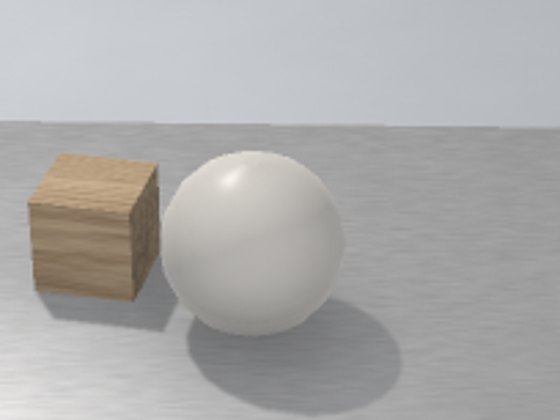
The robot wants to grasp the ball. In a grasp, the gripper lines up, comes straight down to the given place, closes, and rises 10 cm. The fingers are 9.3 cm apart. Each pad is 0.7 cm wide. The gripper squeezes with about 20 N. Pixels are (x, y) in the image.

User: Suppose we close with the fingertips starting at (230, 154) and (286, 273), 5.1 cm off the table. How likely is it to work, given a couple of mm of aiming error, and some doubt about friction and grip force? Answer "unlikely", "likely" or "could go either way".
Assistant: could go either way
